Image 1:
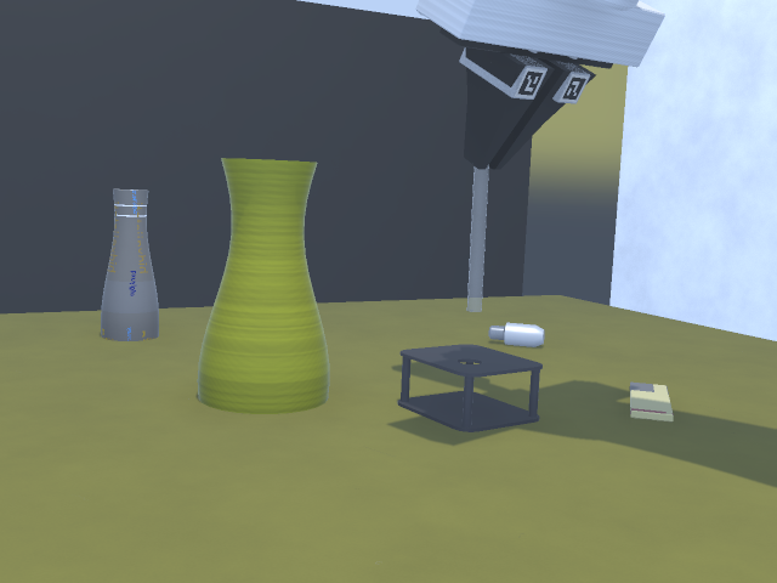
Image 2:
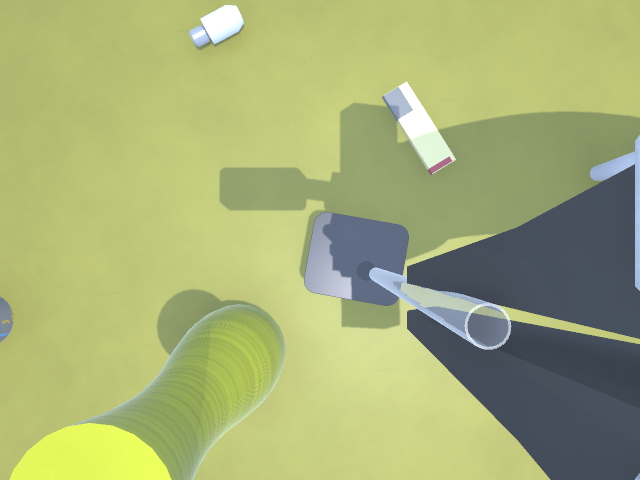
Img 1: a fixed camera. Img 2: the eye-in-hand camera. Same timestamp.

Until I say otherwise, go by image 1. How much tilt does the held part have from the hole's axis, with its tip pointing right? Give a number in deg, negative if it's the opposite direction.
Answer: 0
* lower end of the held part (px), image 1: (474, 311)
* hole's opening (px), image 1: (469, 361)
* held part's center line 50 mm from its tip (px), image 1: (478, 221)
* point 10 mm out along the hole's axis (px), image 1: (470, 344)
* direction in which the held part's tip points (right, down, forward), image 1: [-0.04, 0.99, 0.13]
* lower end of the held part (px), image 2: (375, 274)
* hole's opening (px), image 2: (366, 271)
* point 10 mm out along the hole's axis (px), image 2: (368, 271)
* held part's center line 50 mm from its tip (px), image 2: (396, 283)
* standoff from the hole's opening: 29.1 mm
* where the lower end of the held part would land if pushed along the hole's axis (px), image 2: (368, 271)
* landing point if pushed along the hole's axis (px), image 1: (471, 362)

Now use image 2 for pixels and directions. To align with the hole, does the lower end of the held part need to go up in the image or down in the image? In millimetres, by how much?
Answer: up, 0.1 mm
